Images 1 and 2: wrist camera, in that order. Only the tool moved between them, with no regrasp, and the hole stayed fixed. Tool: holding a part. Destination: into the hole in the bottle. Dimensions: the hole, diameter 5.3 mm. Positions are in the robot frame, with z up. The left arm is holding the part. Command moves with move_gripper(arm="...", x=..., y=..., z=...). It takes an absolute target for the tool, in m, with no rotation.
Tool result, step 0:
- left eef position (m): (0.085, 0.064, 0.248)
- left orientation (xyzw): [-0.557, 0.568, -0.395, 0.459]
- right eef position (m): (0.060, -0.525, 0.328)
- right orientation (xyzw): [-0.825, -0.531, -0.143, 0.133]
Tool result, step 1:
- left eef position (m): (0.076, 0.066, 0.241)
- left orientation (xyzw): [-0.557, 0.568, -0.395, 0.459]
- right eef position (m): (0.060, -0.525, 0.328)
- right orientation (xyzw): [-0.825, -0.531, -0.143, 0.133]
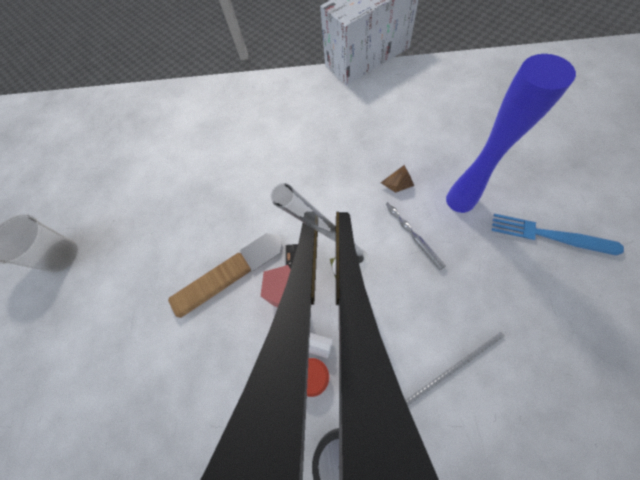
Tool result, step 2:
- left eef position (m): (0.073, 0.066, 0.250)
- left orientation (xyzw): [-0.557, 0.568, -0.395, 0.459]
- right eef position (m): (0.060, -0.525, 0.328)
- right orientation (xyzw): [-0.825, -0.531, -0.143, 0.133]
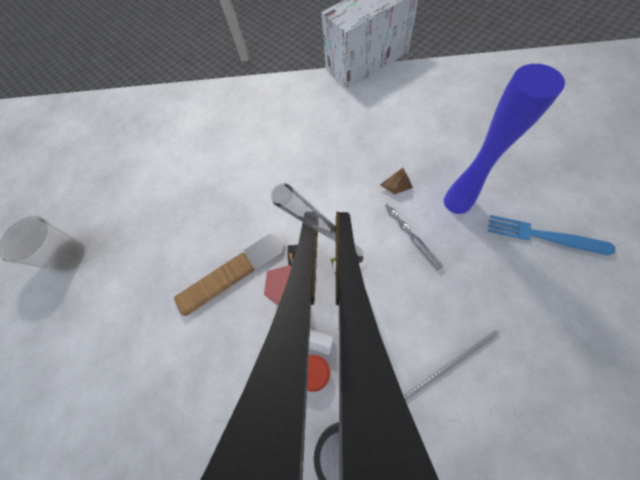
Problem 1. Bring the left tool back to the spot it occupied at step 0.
move_gripper(arm="left", x=0.085, y=0.064, z=0.248)
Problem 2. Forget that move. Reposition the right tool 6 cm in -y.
move_gripper(arm="right", x=0.060, y=-0.585, z=0.328)
